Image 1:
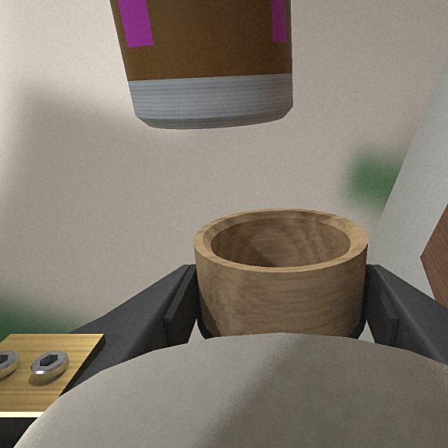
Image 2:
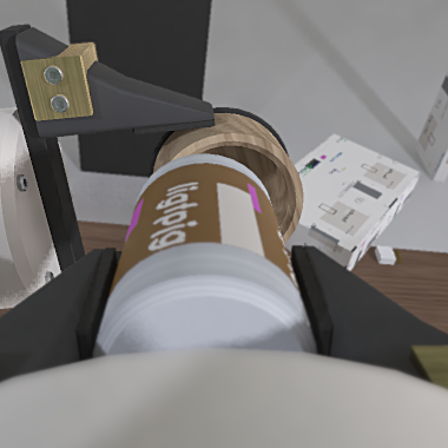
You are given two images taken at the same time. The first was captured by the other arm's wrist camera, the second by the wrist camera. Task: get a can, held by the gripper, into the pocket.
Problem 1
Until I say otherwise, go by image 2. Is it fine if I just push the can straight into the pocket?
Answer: No. Tilt the can's tail end 4.2° right and 2.5° farther from the camera, pivoting on its leading end. Shift the can 7 mm right and 15 mm farther from the camera. Then push it straight in.
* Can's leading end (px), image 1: (217, 119)
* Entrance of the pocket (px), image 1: (280, 232)
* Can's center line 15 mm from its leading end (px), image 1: (208, 40)
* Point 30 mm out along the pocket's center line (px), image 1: (279, 119)
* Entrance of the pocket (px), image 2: (229, 206)
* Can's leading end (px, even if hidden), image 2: (203, 215)
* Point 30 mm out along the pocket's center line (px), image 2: (244, 256)
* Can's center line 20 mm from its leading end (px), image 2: (204, 256)
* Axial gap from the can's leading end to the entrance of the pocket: 31 mm
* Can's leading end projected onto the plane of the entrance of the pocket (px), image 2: (195, 170)
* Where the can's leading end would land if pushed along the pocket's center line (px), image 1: (227, 246)
